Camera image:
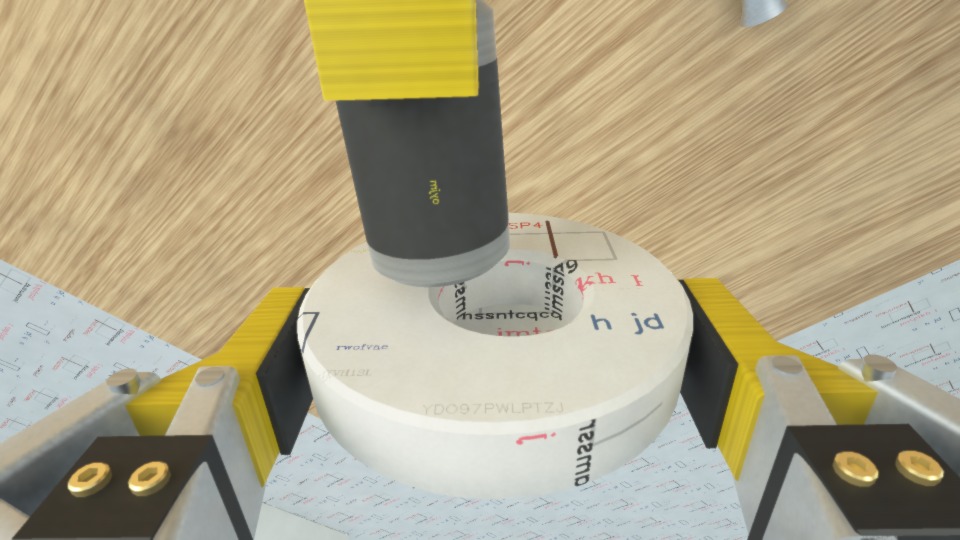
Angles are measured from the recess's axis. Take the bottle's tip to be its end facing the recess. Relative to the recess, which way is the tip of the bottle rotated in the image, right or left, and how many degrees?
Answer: Right, 3 degrees

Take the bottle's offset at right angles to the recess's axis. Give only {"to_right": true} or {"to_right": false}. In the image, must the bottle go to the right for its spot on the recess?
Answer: {"to_right": true}

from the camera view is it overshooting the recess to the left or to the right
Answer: to the left

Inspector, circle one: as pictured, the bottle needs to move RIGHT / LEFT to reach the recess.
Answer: Right

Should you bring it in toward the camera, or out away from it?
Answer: In toward the camera

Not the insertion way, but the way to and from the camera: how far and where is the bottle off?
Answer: 2 mm too far from the camera
